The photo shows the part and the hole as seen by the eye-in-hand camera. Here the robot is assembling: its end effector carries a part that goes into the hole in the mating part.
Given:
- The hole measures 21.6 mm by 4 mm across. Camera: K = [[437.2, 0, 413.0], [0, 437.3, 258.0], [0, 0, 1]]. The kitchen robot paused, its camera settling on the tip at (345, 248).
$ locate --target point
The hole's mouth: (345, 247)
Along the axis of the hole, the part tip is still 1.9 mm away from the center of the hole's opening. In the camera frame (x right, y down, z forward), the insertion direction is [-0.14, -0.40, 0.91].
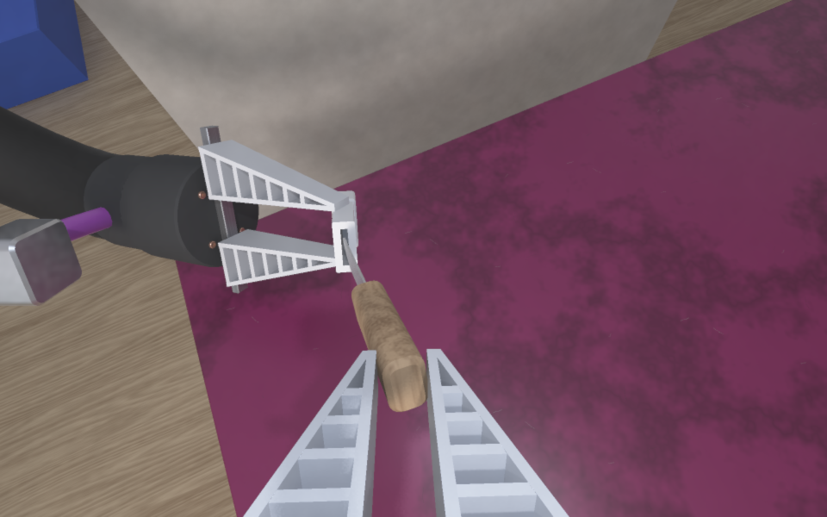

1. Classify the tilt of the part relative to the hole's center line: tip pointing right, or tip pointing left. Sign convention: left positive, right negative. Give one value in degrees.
+9.2
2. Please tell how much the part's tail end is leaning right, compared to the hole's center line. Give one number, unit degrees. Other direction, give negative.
+9.2
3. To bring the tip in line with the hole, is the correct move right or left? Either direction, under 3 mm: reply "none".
none
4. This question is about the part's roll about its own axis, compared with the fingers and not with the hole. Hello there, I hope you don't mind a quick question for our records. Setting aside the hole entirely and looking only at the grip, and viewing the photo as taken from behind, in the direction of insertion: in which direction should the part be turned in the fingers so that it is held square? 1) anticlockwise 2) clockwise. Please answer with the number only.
2
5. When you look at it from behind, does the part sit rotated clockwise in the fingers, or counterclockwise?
counterclockwise
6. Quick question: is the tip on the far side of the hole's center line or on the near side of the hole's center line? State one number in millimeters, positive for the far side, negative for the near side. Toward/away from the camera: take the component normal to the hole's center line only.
-0.4
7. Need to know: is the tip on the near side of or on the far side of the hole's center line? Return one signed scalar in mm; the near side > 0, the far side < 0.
+0.4
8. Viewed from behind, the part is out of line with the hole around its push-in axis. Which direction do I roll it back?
Clockwise
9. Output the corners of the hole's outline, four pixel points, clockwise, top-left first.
(340, 229), (347, 228), (350, 265), (343, 265)
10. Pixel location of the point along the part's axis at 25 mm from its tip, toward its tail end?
(353, 266)
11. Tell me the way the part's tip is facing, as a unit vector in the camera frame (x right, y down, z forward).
[-0.30, -0.39, 0.87]
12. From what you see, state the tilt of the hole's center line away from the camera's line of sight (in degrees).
22.1
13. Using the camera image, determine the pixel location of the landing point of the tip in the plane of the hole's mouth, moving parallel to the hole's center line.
(345, 246)
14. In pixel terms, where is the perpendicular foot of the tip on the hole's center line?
(345, 248)
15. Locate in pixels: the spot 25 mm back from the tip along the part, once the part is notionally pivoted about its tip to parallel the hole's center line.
(345, 267)
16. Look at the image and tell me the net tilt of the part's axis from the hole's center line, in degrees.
9.2
